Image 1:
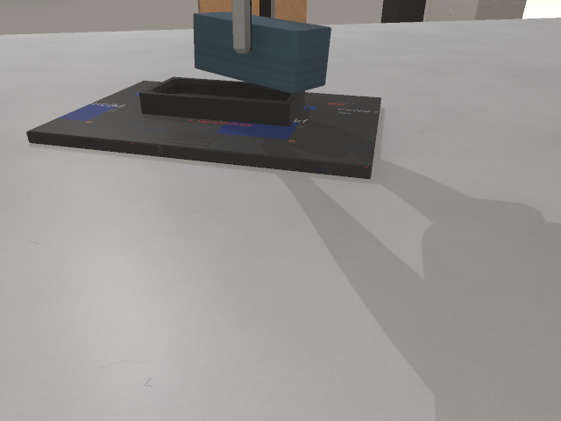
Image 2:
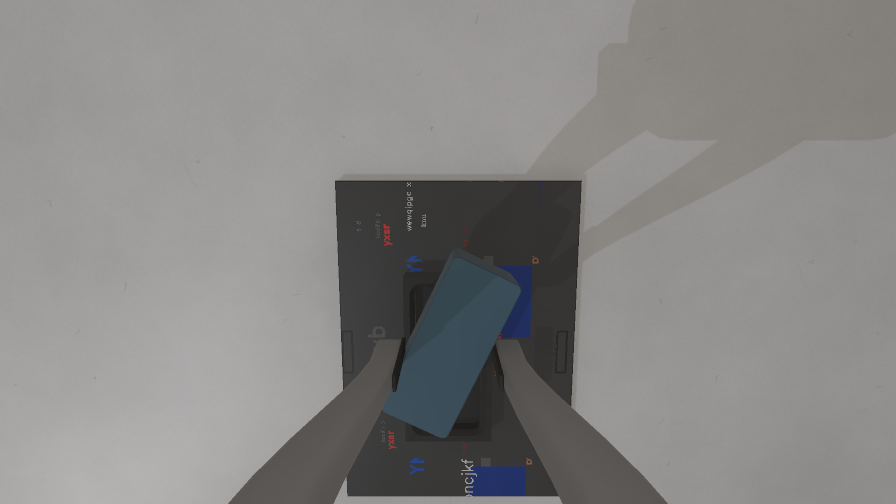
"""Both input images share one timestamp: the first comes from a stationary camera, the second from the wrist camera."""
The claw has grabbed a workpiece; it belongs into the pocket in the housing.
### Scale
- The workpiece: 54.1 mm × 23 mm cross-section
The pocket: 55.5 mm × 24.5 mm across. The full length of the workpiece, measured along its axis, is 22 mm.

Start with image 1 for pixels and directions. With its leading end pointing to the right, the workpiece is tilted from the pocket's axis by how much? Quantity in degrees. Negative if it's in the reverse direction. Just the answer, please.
-3
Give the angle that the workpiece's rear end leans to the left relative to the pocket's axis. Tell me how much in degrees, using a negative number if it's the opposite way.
-3
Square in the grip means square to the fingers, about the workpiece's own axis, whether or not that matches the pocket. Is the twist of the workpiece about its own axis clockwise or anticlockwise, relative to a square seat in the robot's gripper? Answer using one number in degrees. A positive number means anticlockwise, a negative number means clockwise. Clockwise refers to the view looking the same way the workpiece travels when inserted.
-26
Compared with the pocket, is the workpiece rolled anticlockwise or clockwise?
Clockwise
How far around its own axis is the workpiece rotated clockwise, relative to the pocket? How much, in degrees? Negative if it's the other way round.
26
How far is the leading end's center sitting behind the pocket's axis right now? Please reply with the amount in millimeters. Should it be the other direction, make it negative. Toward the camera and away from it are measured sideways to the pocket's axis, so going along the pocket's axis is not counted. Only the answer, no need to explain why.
-5.0
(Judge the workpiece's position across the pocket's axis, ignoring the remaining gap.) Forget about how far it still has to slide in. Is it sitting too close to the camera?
Yes
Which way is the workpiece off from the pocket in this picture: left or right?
right
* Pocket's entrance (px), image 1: (225, 89)
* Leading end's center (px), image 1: (257, 76)
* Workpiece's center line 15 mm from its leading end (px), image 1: (259, 37)
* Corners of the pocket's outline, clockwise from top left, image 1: (152, 91), (177, 79), (294, 87), (282, 101)
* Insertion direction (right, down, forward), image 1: [-0.02, 0.88, 0.48]
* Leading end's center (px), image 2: (450, 329)
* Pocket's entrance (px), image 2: (448, 361)
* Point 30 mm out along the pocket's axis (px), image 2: (448, 400)
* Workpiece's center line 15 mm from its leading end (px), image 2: (450, 343)
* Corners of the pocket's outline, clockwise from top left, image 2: (414, 288), (482, 288), (481, 431), (415, 431)
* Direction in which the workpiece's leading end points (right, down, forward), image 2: [0.00, -0.13, 0.99]
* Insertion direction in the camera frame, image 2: [0.00, -0.17, 0.99]
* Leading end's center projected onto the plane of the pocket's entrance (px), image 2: (450, 323)
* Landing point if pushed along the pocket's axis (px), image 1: (257, 91)
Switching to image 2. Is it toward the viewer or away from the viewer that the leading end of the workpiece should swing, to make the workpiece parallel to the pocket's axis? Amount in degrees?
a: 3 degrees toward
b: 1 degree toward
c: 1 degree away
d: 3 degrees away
a
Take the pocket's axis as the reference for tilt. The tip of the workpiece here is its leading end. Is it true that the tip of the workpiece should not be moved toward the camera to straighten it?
No
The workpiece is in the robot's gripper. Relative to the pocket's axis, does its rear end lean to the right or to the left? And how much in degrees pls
0 degrees
